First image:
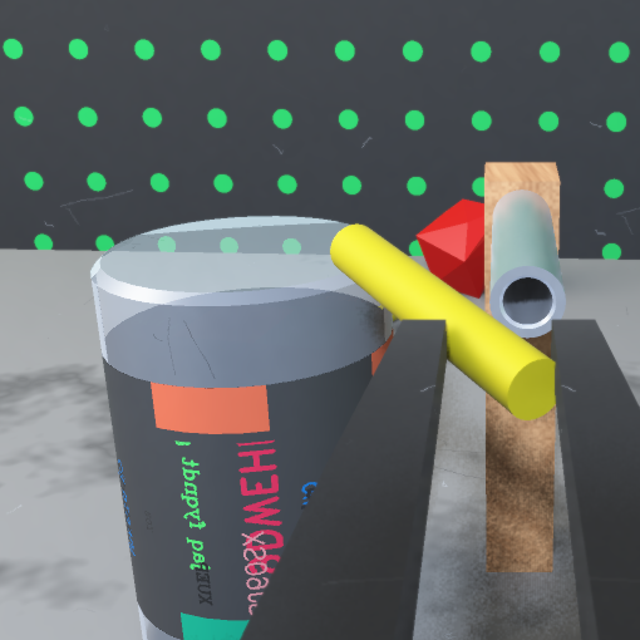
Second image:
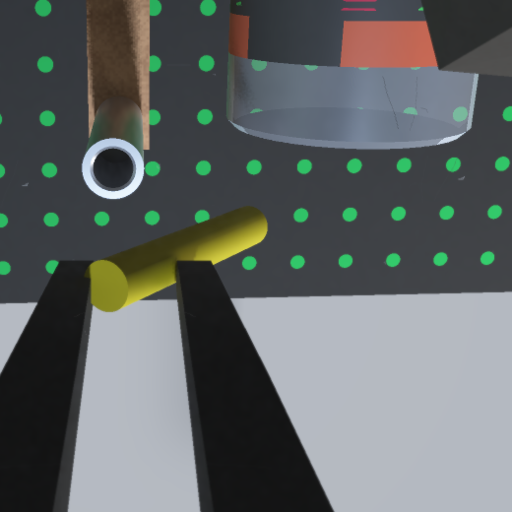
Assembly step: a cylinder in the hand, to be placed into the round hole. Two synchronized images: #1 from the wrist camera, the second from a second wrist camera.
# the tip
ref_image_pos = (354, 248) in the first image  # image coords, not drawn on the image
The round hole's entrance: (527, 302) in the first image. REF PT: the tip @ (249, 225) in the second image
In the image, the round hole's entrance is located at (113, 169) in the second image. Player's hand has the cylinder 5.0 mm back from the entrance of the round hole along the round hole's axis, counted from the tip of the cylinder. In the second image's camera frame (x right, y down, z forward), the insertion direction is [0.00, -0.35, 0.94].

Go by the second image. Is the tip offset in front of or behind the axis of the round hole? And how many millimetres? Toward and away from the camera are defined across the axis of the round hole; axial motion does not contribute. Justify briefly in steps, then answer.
The second image: tip at (249, 225), round hole at (113, 169)
The first image: tip at (354, 248), round hole at (527, 302)
Let g be the gap along the axis, d the offset away from the second image's camera, and s the offset to the right in the second image
s ≈ 26.5 mm
In the second image it looks 8.4 mm out along the axis: 0.24 g + 0.92 d - 0.3 s = 8.4
In the first image it looks -11.0 mm out along the axis: 0.33 g - 0.94 d + 0.11 s = -11.0
Solving: g = 4.9 mm, d = 16.5 mm
Final answer: 16.5 mm behind

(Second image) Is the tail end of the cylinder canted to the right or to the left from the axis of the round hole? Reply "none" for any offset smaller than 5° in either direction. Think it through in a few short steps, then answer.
Tip at (249, 225)
50 mm back along its center line: (124, 278)
If it were straight, that would be at (289, 321)
The difference has a component of 153.8 px to the left
At about 6.23 px/mm, that's 153.8 / 6.23 = 24.7 mm
Its tail end leans asin(24.7 / 50) = 30° that way, so its tip points to the right
Final answer: Left

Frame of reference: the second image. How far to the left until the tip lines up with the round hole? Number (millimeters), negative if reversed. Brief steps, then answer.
Tip at (249, 225), round hole at (113, 169)
Gap along the axis ≈ 5.0 mm
Pushed straight in, it lands at (246, 218)
Its miss has a component of 122.0 px to the right
Scale that way ≈ 4.6 px/mm
Offset = 122.0 / 4.6 = 26.5 mm
Final answer: 26.5

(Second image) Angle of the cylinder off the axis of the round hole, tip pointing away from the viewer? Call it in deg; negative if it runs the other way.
12
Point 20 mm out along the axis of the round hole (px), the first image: (530, 343)
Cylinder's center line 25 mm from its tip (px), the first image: (423, 302)
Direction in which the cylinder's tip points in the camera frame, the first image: [-0.52, -0.38, 0.77]
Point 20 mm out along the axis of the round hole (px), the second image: (110, 193)
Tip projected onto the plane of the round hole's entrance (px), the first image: (357, 240)

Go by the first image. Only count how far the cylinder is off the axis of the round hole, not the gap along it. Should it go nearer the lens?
No

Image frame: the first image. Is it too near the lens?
Yes
